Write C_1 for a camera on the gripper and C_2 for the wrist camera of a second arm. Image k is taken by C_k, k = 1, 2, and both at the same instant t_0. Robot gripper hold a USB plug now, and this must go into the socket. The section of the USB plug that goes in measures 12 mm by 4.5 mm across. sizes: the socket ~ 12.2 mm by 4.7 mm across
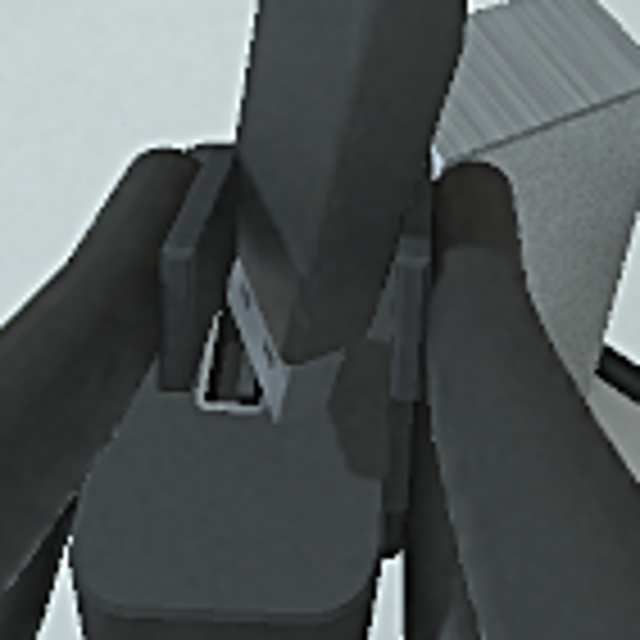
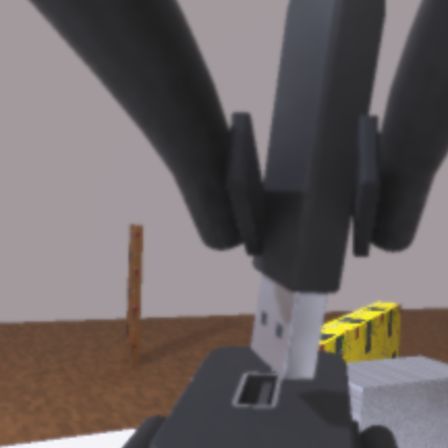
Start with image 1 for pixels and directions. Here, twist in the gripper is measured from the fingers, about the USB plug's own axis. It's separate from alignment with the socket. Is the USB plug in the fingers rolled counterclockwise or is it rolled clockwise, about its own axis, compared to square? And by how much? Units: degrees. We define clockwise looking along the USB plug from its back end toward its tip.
28 degrees counterclockwise
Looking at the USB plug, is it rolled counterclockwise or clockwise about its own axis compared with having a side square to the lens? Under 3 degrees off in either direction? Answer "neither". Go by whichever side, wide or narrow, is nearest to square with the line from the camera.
counterclockwise
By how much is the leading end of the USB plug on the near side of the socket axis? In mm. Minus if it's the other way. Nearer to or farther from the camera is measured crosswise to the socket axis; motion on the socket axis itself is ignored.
4
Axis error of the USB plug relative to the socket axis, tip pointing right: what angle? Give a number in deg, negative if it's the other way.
-5
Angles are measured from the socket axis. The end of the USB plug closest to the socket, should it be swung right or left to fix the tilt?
It should be swung right.
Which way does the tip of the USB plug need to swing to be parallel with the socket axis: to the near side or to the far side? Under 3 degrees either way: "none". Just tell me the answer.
none
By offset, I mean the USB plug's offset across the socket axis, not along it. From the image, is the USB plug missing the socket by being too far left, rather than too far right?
No
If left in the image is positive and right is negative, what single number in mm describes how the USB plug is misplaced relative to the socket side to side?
-3 mm
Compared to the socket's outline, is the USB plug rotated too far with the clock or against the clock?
against
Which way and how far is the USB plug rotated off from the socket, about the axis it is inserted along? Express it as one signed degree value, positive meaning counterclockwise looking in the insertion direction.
+28°
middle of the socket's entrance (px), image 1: [243, 336]
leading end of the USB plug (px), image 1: [276, 349]
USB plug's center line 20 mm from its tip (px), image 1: [307, 216]
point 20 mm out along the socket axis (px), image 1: [244, 202]
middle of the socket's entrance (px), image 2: [258, 389]
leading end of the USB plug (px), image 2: [280, 363]
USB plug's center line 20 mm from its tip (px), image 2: [302, 221]
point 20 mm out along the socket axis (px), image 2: [264, 254]
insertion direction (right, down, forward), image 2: [-0.07, 0.98, 0.17]
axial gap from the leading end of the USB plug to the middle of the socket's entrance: 5 mm
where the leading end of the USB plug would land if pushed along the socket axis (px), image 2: [278, 400]
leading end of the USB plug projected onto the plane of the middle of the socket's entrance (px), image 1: [274, 382]
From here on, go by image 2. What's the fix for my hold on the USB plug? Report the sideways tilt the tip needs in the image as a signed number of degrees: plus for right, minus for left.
5°
